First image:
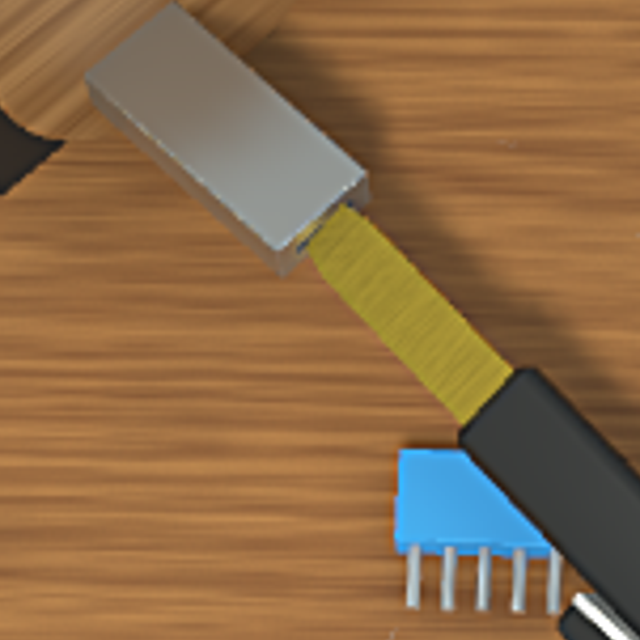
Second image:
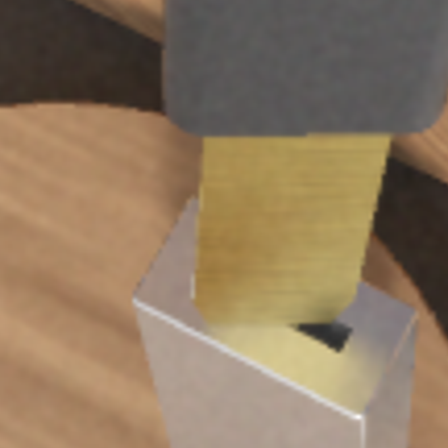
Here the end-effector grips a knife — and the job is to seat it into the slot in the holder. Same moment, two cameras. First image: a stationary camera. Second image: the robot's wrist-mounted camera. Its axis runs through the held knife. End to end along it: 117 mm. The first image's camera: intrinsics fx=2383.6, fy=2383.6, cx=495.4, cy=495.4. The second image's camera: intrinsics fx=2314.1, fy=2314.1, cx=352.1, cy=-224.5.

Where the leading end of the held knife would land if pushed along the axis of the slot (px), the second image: (269, 322)
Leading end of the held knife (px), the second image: (269, 320)
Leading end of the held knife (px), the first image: (324, 225)
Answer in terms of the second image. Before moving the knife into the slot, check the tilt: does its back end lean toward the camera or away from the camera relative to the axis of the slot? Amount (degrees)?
Away, 2°
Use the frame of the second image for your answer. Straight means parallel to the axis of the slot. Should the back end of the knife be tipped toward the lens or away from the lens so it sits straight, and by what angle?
Toward the lens, 2°
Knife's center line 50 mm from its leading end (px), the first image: (478, 386)
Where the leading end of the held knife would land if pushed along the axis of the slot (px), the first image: (322, 223)
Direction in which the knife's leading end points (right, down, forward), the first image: [-0.67, -0.71, 0.20]
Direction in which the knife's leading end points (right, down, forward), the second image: [-0.08, 0.55, 0.83]
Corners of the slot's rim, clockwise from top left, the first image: (295, 247), (352, 198), (353, 204), (297, 254)
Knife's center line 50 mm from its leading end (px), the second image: (300, 112)
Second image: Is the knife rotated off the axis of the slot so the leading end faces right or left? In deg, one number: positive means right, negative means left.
-5
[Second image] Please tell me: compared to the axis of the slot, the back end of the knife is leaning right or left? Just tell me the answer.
Right
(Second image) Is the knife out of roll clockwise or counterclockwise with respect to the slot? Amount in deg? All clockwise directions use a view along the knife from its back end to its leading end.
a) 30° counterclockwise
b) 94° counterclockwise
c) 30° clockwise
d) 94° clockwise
a
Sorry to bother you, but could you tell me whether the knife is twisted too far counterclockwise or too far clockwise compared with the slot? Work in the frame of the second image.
Counterclockwise
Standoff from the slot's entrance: 0.7 mm
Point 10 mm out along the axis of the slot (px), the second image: (271, 272)
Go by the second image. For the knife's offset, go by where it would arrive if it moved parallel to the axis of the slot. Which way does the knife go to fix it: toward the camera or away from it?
Away from the camera, 1.9 mm.
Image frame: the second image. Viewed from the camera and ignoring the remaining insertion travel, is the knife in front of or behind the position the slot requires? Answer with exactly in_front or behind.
in_front
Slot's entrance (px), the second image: (274, 303)
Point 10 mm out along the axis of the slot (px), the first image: (356, 254)
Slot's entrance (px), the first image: (324, 226)
